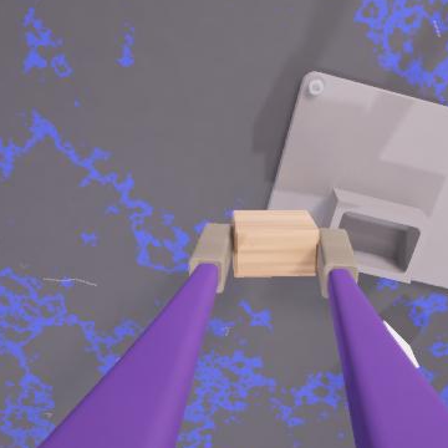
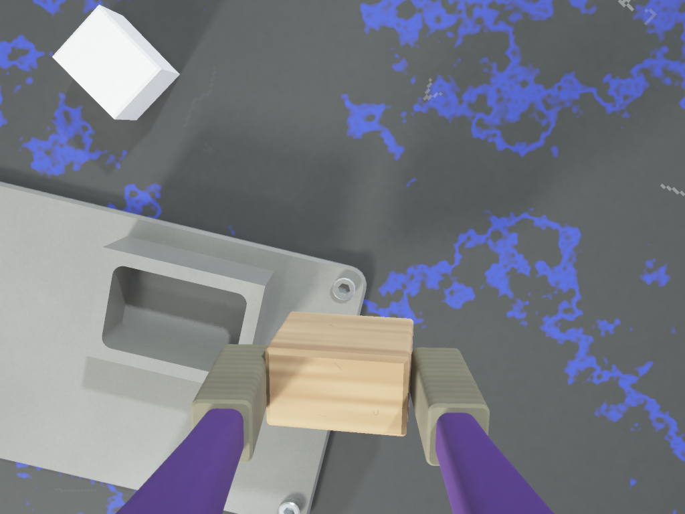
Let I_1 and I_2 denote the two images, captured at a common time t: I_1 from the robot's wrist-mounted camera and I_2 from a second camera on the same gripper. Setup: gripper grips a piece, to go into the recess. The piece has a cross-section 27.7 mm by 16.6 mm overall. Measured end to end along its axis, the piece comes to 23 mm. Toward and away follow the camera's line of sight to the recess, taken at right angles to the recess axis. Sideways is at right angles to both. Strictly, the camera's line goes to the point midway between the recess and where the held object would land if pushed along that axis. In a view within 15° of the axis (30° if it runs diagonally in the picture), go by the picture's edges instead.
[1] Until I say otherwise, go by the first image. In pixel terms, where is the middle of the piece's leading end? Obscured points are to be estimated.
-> x=269, y=230

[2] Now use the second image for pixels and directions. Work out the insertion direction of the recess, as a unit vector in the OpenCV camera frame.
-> [0.03, -0.19, 0.98]

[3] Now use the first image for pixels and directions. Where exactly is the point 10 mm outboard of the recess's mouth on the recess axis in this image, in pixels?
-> x=381, y=254

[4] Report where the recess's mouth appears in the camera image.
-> x=375, y=243

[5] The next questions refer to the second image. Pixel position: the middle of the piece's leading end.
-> x=350, y=348

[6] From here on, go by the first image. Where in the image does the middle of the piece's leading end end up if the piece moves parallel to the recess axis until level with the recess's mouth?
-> x=269, y=228

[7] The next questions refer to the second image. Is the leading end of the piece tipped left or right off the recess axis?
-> Right

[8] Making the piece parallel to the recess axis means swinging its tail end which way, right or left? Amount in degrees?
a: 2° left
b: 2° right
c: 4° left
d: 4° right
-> d

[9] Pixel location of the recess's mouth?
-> x=173, y=321

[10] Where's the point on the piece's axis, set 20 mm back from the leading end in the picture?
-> x=337, y=388

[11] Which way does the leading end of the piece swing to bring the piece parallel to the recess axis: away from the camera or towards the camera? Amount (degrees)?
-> Away, 6°

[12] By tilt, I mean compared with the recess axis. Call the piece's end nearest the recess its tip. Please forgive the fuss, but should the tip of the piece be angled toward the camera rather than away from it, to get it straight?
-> No

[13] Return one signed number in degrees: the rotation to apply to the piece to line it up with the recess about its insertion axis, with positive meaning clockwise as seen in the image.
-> 12

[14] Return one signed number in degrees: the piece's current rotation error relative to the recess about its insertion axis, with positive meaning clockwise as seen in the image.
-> -12

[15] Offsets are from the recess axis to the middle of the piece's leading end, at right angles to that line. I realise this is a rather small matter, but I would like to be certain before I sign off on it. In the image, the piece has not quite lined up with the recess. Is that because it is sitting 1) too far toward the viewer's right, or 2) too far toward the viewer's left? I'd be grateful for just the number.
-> 1

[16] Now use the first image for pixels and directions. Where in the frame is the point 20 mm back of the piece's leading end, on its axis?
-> x=276, y=251

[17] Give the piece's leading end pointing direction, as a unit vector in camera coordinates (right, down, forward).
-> [-0.12, -0.25, 0.96]

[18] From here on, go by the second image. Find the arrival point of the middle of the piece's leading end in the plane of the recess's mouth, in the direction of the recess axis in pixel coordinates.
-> x=350, y=345

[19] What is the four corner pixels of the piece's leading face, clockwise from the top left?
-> x=294, y=313, x=409, y=320, x=406, y=382, x=294, y=374

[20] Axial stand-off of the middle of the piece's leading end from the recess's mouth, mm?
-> 2.0 mm

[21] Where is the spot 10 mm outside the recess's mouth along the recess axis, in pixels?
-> x=160, y=334

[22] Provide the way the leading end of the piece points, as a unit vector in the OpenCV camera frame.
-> [0.14, -0.25, 0.96]

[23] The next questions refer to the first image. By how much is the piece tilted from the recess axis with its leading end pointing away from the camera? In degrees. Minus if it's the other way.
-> 1

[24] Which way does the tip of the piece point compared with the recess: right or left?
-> Left
